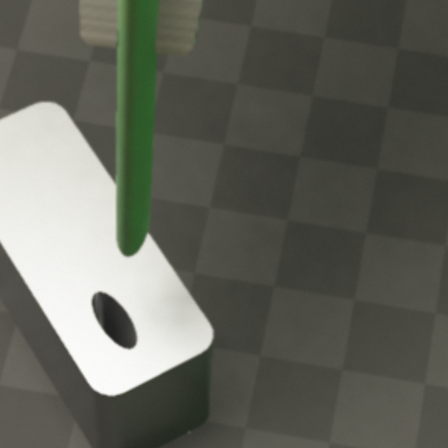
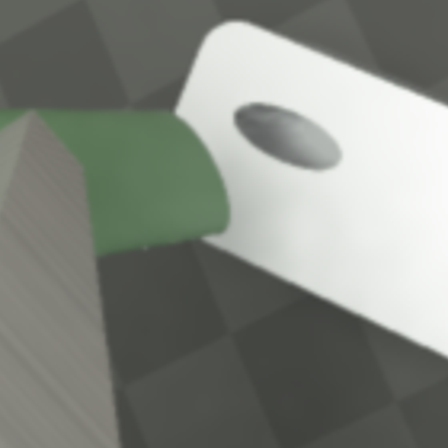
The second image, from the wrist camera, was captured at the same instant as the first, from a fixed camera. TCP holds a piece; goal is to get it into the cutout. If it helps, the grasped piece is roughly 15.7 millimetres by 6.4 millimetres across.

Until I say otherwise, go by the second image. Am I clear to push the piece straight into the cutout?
Not yet. Swing the piece's rear end 2.5 degrees up in the image, pivoting on its tip. Twist it 37.1 degrees counterclockwise, as seen from its rear end. Move the piece 5.2 mm up in the image and 1.4 mm closer to the camera. Then push it straight in.
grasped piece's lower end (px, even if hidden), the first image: (132, 226)
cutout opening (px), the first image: (114, 320)
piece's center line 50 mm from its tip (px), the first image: (137, 55)
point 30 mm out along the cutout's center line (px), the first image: (109, 240)
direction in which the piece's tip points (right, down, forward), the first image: [-0.04, 0.50, 0.86]
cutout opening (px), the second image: (287, 136)
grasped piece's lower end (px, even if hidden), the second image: (193, 171)
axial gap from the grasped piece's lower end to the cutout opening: 30.4 mm
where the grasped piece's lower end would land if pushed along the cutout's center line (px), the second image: (273, 175)
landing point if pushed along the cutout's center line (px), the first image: (136, 308)
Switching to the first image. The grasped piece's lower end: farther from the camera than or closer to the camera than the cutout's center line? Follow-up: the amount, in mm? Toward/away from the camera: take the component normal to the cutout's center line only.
farther, 2.6 mm
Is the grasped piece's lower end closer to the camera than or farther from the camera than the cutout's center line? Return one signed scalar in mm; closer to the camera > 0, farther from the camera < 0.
-2.6
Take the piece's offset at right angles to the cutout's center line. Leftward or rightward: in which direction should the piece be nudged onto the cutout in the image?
Leftward
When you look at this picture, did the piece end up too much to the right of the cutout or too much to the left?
right
